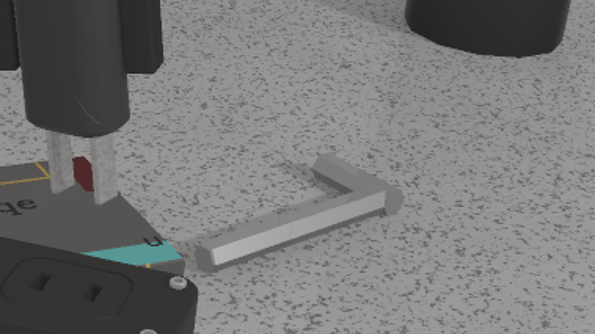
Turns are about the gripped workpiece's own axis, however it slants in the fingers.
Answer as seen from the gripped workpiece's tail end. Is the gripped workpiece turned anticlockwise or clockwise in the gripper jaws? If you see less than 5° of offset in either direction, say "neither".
clockwise
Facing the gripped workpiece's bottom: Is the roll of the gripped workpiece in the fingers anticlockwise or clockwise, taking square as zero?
anticlockwise
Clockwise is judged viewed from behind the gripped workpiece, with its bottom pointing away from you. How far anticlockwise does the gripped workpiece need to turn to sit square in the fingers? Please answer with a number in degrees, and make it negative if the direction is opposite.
22
